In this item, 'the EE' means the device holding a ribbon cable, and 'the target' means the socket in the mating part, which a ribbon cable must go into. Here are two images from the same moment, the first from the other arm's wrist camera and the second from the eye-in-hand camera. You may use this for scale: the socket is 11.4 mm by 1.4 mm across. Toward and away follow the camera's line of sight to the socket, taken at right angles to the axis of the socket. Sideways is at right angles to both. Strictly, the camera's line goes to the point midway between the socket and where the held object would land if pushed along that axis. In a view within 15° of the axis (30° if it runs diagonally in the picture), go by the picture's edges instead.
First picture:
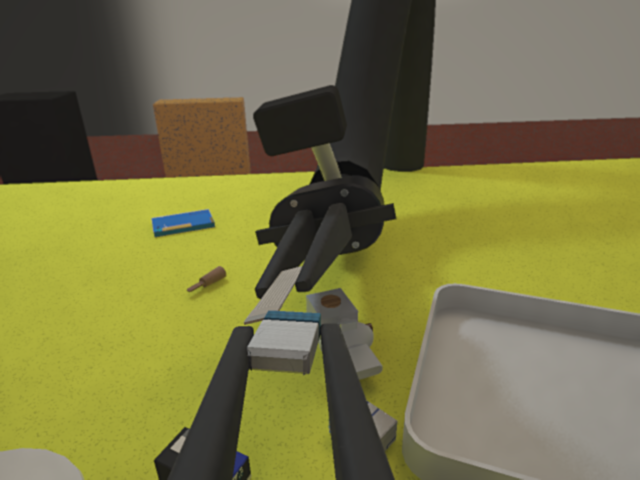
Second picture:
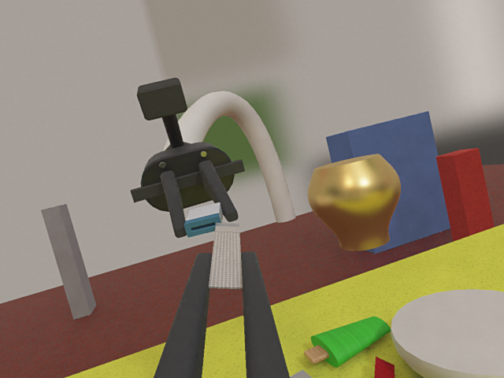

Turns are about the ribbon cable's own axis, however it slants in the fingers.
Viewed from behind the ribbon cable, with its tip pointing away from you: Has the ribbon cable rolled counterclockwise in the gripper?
No
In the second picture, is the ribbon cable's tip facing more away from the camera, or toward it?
Away
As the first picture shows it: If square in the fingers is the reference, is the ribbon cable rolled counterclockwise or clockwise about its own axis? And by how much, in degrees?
Counterclockwise, 4.3°
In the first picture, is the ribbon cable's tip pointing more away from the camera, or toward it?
Toward
